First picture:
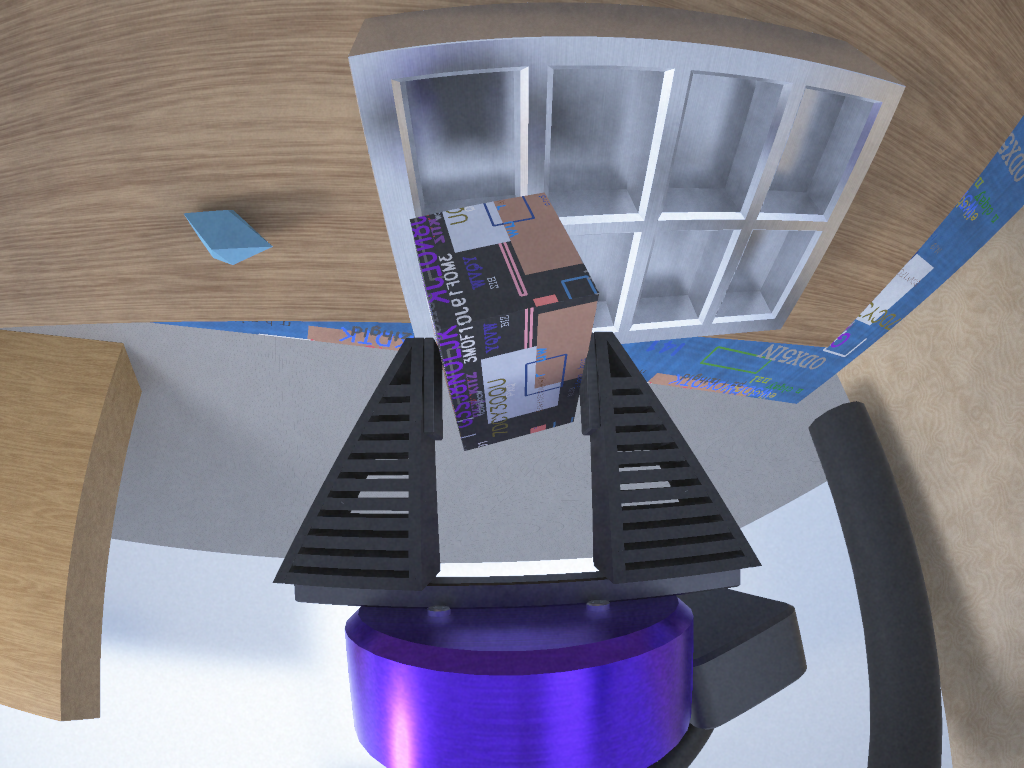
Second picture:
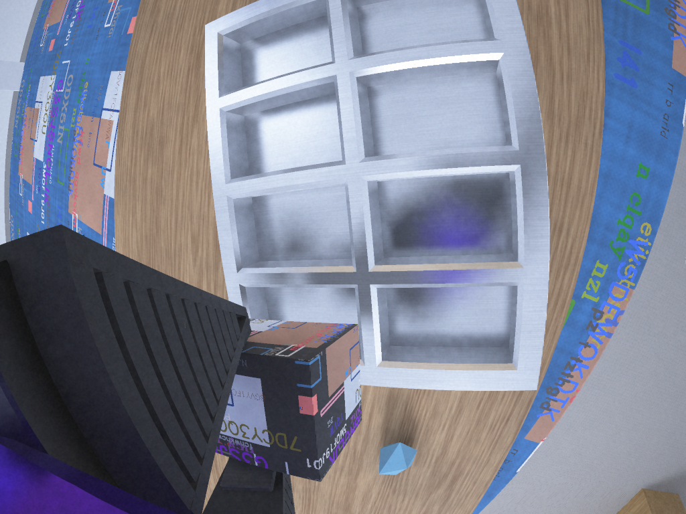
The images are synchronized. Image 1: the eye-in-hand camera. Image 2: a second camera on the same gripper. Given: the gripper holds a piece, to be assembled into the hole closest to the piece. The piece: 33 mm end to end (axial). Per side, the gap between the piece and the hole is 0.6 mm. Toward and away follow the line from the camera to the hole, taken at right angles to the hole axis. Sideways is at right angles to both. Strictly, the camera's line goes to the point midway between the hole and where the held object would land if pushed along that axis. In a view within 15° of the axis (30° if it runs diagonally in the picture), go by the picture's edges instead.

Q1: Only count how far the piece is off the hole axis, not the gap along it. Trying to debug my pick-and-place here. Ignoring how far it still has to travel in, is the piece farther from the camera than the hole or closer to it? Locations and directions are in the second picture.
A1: Closer

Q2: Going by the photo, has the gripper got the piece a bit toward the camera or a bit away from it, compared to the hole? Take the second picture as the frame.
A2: A bit toward the camera, 12.1 mm.

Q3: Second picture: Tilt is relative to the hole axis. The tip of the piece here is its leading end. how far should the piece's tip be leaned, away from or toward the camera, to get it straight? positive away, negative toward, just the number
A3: -7°

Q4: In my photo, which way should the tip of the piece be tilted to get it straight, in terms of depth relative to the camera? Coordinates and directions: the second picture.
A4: Toward the camera

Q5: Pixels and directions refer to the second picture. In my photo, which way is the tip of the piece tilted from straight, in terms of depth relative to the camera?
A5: Away from the camera

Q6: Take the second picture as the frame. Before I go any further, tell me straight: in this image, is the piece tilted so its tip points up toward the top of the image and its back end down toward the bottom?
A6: No
